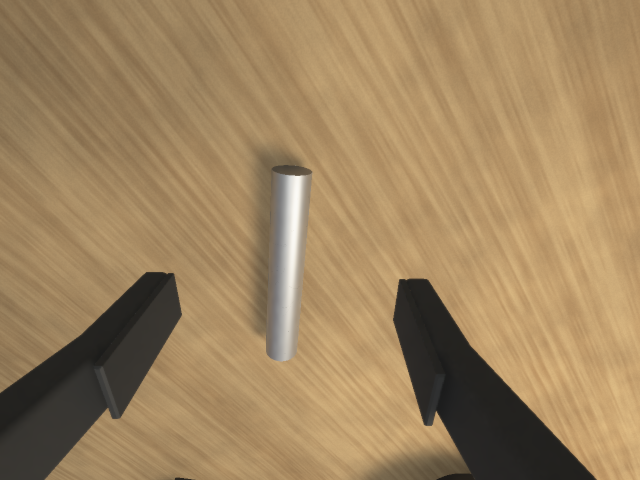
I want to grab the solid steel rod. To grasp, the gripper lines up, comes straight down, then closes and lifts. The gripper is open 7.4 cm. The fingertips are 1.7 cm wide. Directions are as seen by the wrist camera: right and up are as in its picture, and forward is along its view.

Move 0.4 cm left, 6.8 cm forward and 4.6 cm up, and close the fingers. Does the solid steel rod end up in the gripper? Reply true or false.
false

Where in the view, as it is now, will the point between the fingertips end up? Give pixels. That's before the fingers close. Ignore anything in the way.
(292, 191)
